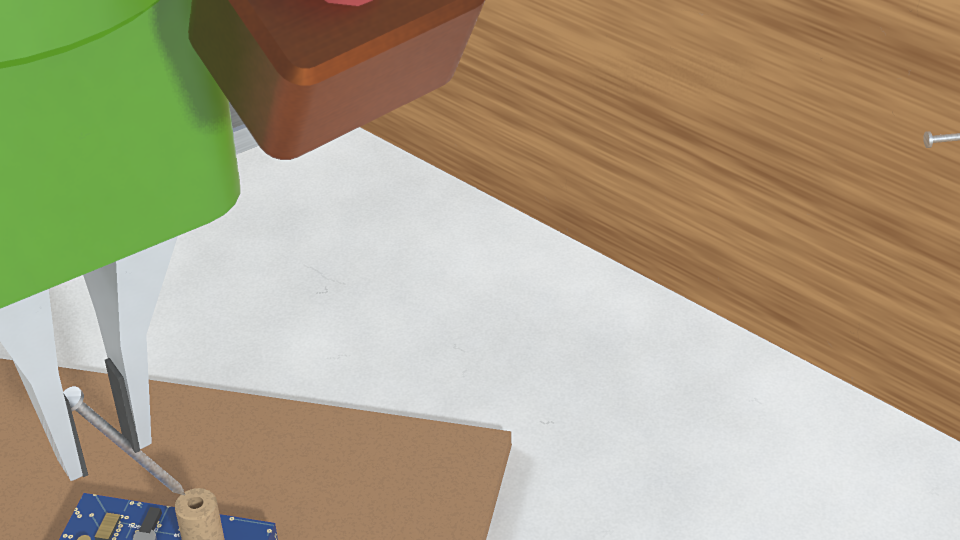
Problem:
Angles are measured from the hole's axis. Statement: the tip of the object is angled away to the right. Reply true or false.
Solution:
true
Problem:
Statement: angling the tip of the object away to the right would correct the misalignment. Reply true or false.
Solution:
false
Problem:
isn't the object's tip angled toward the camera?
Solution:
no
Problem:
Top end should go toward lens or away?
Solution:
away
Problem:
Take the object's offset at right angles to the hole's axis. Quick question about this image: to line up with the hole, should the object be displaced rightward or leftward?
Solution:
It should be displaced rightward.
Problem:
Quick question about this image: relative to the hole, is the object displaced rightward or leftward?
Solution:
It's displaced leftward.
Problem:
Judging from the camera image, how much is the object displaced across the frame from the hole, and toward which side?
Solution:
1.9 mm toward the left
